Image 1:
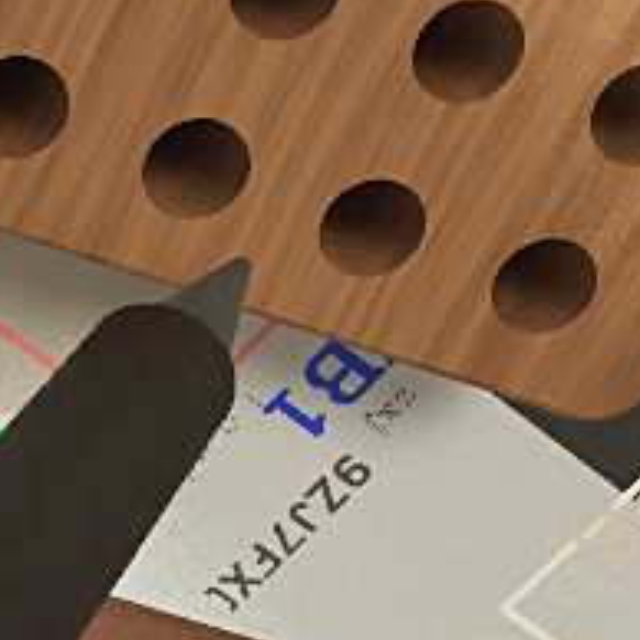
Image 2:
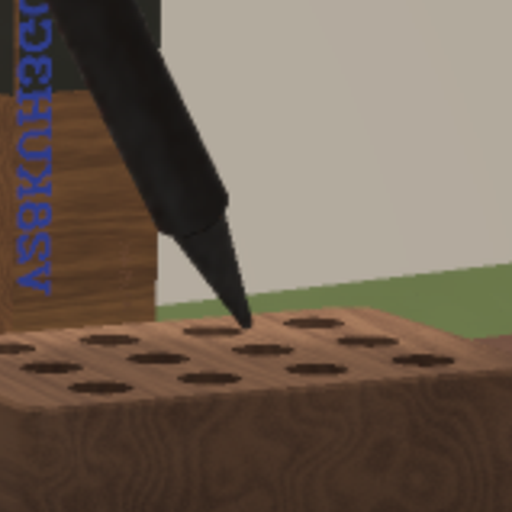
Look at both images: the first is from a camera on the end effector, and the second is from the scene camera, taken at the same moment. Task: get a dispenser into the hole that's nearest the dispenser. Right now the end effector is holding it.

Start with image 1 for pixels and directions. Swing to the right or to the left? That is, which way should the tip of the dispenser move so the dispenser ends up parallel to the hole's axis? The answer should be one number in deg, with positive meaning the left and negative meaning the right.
33.9

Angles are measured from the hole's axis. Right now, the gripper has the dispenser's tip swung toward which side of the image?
Right

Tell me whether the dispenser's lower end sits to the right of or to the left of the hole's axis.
right

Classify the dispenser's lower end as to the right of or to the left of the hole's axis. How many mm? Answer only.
right, 1.7 mm

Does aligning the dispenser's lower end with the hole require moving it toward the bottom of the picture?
no

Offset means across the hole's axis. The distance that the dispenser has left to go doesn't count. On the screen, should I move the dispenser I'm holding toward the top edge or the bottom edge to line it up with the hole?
top

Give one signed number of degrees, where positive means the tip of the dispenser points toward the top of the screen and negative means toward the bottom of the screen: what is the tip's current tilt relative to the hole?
2.1
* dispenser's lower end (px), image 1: (241, 266)
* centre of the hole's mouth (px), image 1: (196, 169)
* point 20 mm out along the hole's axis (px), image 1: (285, 260)
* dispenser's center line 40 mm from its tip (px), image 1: (62, 497)
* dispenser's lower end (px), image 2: (247, 325)
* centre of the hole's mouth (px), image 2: (209, 378)
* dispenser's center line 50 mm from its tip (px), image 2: (113, 48)
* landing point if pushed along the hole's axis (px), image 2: (246, 382)
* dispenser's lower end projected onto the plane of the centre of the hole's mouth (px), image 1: (208, 229)
